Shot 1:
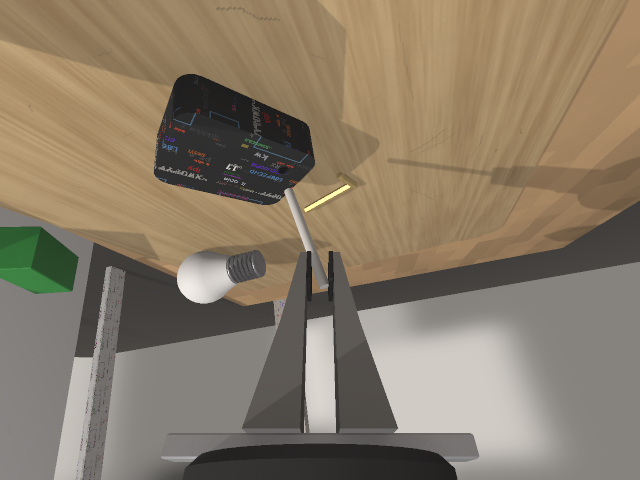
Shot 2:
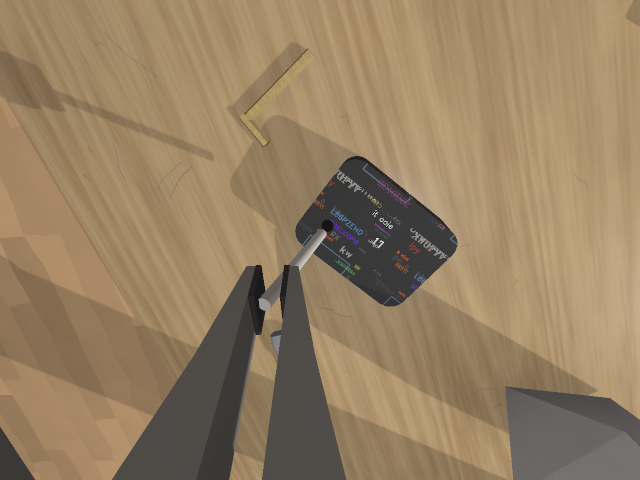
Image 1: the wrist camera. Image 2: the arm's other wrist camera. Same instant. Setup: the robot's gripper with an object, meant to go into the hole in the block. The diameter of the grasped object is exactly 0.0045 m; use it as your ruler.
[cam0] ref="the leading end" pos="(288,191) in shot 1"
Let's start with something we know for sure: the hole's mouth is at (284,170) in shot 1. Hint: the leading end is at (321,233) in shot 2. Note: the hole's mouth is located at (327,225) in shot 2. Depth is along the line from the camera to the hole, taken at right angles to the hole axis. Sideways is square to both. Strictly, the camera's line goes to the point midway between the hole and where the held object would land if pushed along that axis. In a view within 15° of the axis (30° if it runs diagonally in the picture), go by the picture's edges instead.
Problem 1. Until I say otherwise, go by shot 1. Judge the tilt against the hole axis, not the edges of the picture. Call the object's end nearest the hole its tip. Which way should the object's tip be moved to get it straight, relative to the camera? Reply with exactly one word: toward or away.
toward
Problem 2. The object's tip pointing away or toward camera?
away
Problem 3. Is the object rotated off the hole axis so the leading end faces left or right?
left
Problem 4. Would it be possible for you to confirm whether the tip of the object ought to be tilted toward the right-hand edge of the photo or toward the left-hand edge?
It ought to be tilted toward the right-hand edge.
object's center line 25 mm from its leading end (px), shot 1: (303,230)
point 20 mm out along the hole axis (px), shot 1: (288,203)
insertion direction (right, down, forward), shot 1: [-0.14, -0.91, 0.40]
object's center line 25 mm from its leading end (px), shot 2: (300,259)
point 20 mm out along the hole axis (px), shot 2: (321,239)
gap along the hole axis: 12.5 mm
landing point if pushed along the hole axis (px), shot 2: (325,225)
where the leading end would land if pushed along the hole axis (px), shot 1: (286,170)
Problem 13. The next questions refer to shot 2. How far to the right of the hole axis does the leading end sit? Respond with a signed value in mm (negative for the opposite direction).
-0.9
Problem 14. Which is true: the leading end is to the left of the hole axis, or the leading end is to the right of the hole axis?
left
